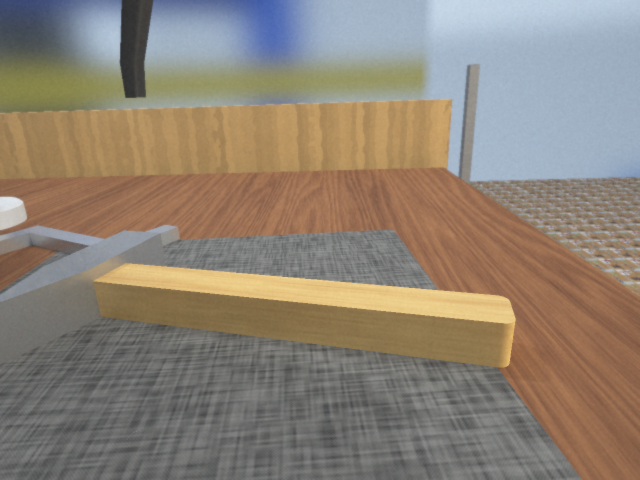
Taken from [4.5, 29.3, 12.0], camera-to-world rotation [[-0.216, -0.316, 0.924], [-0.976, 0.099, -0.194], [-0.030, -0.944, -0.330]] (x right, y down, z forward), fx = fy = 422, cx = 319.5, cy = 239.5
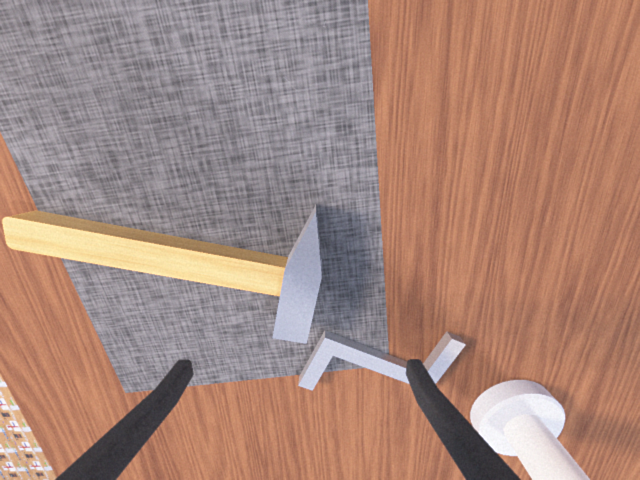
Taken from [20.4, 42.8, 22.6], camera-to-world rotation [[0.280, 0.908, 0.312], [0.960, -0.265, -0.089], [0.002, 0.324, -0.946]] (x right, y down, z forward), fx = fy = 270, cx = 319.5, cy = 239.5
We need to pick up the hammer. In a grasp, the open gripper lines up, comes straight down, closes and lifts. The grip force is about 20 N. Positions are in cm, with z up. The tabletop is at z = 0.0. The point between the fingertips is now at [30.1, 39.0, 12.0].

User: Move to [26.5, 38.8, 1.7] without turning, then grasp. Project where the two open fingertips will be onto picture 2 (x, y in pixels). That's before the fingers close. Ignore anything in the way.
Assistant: [226, 237] and [357, 237]

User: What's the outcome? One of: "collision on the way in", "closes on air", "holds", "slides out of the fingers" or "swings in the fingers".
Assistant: swings in the fingers

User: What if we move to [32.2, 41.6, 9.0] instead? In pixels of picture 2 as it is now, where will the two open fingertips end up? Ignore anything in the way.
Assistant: [266, 346] and [438, 346]

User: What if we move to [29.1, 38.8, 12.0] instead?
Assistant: [179, 353] and [398, 352]

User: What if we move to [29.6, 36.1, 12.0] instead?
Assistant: [135, 373] and [347, 372]

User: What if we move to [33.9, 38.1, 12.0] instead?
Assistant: [206, 425] and [401, 424]

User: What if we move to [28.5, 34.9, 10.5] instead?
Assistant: [124, 340] and [318, 340]

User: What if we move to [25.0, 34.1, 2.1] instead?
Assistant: [165, 237] and [297, 237]

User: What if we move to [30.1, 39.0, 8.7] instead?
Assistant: [216, 326] and [389, 326]
